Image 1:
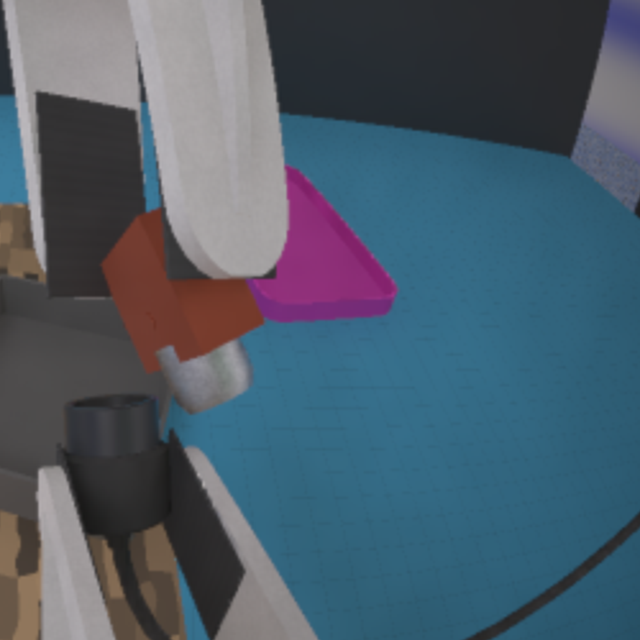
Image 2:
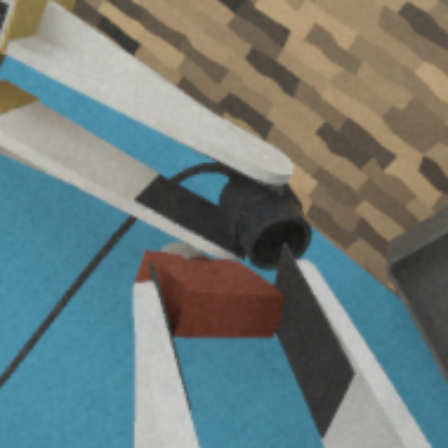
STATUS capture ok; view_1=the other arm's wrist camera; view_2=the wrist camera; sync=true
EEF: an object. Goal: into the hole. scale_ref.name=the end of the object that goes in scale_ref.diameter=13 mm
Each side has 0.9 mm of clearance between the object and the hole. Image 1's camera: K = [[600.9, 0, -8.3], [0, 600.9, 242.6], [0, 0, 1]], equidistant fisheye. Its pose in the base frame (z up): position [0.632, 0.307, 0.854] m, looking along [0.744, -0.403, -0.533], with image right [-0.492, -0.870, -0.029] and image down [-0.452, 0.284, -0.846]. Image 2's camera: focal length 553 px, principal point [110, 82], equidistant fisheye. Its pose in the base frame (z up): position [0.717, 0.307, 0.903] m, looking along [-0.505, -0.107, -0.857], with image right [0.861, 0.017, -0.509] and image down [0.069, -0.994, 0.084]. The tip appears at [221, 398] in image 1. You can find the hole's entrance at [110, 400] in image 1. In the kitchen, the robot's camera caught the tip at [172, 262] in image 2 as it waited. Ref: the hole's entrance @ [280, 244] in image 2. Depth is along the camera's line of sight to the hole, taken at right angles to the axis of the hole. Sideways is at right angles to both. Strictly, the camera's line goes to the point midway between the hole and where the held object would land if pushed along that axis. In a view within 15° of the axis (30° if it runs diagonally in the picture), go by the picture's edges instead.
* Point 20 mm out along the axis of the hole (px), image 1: [101, 296]
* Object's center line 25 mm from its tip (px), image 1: [153, 252]
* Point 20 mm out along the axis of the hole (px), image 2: [309, 295]
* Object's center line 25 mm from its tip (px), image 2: [226, 309]
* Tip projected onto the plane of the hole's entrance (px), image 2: [170, 257]
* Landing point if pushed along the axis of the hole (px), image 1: [221, 411]
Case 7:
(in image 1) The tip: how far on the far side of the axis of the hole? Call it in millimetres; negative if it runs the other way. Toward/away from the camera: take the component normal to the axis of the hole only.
-22.4
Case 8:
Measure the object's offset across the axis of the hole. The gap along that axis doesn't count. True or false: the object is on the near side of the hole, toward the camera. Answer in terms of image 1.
True
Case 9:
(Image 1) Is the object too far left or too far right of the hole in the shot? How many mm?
Right, 18.9 mm
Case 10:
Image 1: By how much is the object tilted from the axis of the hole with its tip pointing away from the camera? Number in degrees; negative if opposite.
-3.4
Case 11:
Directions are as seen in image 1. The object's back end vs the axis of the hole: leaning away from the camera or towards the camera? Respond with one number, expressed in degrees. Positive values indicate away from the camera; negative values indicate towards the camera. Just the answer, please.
3.4
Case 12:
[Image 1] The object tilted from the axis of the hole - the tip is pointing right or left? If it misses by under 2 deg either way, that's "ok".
Right
